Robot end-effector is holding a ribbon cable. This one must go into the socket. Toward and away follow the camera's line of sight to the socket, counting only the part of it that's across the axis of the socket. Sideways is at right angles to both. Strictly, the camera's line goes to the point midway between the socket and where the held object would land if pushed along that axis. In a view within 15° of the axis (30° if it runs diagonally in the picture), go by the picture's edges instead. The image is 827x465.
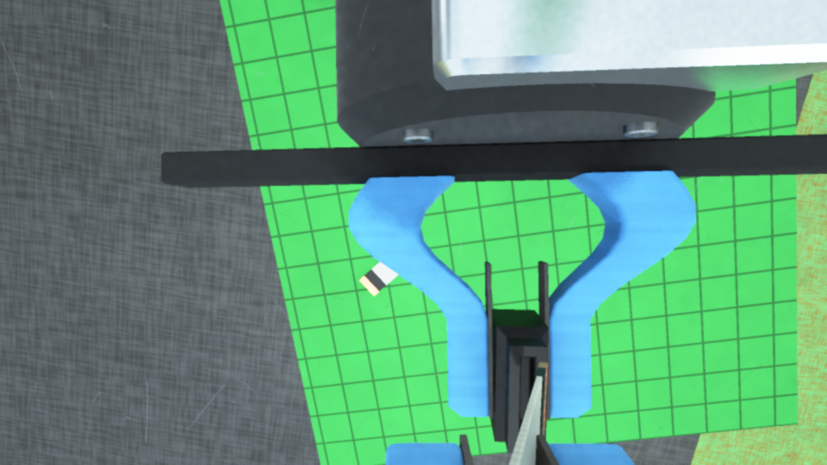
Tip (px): (541, 410)
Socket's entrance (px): (527, 400)
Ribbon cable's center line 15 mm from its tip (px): (534, 445)
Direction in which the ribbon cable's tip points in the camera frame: [0.29, 0.08, 0.95]
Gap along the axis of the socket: 13.2 mm
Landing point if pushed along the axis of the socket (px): (526, 377)
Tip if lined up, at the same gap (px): (542, 437)

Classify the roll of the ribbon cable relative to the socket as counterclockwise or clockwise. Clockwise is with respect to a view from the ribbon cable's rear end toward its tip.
Clockwise

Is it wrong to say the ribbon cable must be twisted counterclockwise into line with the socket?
No

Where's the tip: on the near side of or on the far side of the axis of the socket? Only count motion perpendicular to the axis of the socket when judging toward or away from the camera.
Near side

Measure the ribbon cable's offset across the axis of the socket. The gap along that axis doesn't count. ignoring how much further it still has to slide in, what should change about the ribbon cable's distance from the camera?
make it farther

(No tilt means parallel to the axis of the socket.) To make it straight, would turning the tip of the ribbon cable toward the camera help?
Yes
